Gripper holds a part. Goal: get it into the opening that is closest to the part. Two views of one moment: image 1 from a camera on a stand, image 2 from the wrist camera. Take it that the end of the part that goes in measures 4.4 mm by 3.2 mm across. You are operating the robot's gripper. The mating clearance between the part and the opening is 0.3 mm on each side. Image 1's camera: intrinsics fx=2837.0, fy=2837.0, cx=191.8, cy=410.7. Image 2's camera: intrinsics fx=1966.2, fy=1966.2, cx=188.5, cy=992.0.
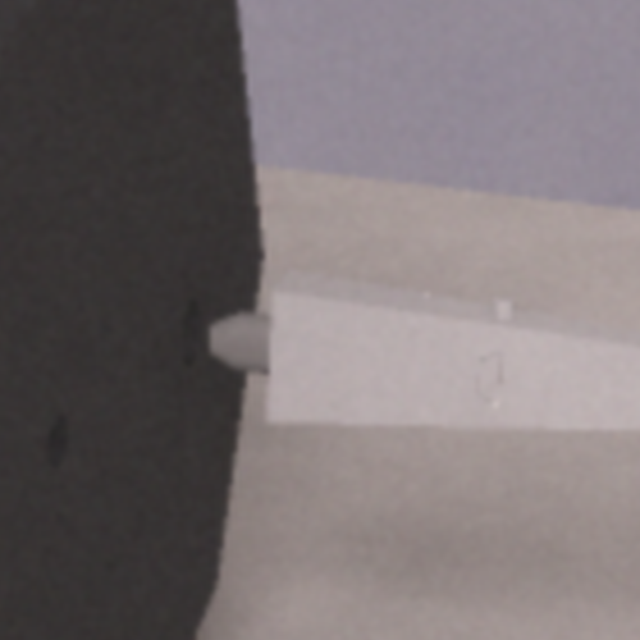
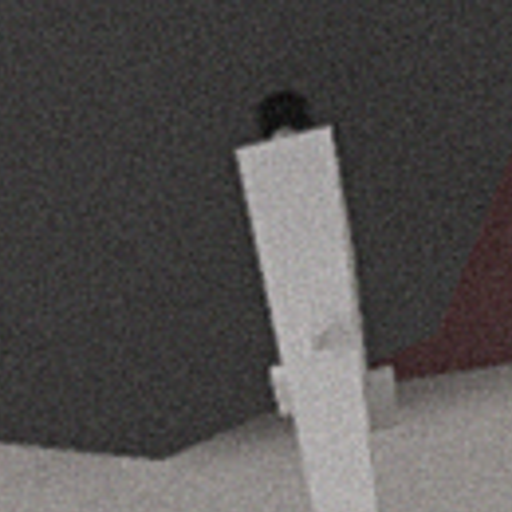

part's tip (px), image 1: (212, 338)
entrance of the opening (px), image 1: (191, 332)
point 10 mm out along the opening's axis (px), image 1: (320, 347)
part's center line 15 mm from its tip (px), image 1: (411, 358)
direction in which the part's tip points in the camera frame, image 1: [-0.97, -0.10, 0.21]
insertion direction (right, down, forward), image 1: [-0.95, -0.12, 0.29]
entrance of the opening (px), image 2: (284, 120)
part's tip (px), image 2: (286, 141)
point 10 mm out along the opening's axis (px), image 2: (289, 229)
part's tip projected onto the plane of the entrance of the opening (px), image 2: (285, 124)
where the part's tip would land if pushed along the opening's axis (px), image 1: (191, 336)

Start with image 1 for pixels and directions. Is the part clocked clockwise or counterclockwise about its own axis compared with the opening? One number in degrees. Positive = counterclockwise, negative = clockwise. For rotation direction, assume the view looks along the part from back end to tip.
0

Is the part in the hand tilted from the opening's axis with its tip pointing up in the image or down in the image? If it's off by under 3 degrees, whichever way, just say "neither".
neither

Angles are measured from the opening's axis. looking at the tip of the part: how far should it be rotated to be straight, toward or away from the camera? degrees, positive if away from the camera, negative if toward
+5°

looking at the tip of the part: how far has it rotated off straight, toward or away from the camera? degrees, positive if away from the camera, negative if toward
-5°

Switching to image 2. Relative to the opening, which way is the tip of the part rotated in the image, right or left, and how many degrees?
Left, 5 degrees

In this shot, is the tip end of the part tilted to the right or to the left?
It's tilted to the left.
